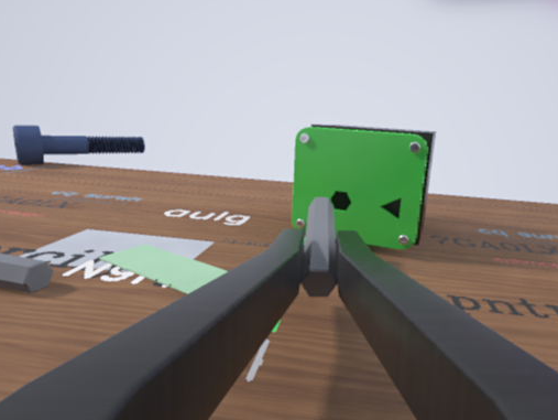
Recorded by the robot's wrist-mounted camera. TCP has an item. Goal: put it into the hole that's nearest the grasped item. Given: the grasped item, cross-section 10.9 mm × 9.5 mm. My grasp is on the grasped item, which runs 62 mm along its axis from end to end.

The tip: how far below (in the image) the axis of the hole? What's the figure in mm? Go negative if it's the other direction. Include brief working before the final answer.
Tip at (321, 206), hole at (340, 201)
Gap along the axis ≈ 15.7 mm
Pushed straight in, it lands at (331, 200)
Its miss has a component of 0.3 px up in the image
Scale that way ≈ 2.01 px/mm
Offset = 0.3 / 2.01 = 0.1 mm
Answer: -0.1
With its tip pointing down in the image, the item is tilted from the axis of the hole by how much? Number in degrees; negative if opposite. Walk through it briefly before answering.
Tip at (321, 206)
50 mm back along its center line: (319, 263)
If it were straight, that would be at (271, 238)
The difference has a component of 22.2 px down in the image
At about 2.95 px/mm, that's 22.2 / 2.95 = 7.5 mm
Its tail end leans asin(7.5 / 50) = 9° that way, so its tip points up in the image
Answer: -9
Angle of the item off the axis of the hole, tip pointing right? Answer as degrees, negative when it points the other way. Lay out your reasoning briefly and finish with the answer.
Tip at (321, 206)
50 mm back along its center line: (319, 263)
If it were straight, that would be at (271, 238)
The difference has a component of 44.3 px right
At about 2.89 px/mm, that's 44.3 / 2.89 = 15.3 mm
Its tail end leans asin(15.3 / 50) = 18° that way, so its tip points left
Answer: -18
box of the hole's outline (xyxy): [329, 190, 351, 211]
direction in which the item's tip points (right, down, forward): [0.01, -0.37, 0.93]
